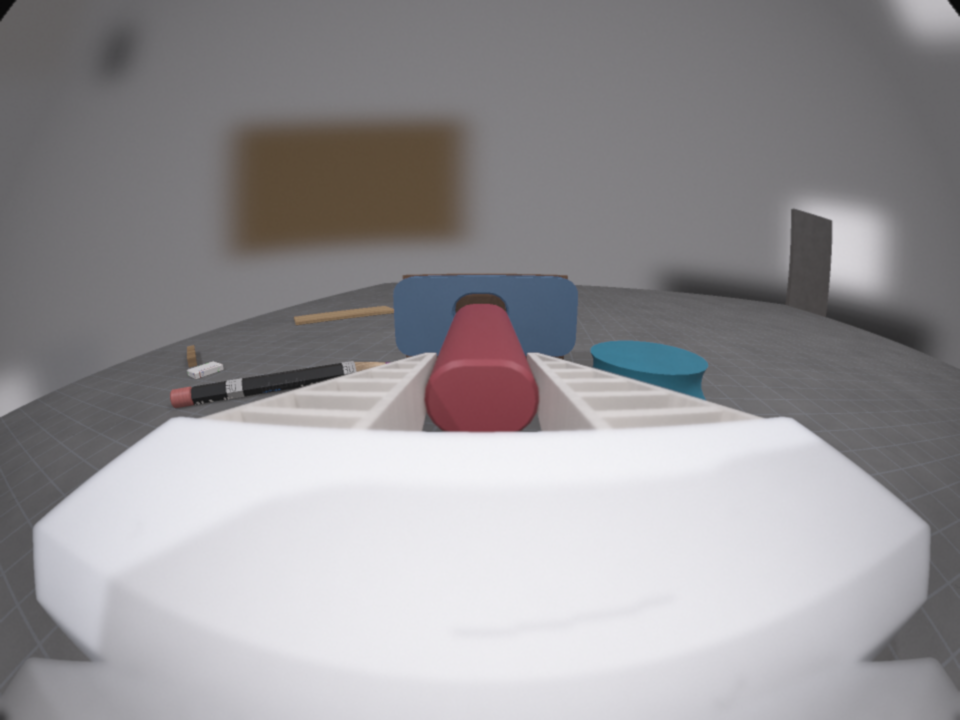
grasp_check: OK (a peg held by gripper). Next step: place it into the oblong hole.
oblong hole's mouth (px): [480, 314]
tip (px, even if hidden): [481, 324]
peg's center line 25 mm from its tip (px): [481, 336]
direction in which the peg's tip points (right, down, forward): [0.00, -0.30, 0.96]
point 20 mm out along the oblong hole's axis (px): [480, 321]
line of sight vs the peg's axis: 11°
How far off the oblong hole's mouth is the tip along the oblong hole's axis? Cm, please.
Unclear from nearly end-on: roughly 0.40 to 2.40 cm. A look from the side would help.
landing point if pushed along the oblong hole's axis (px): [481, 318]
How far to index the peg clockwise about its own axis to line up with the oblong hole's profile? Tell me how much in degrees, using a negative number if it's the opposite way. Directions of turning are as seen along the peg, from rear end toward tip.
0
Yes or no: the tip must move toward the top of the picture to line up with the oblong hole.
yes
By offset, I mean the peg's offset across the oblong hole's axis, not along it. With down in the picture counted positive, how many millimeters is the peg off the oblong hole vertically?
2.1 mm
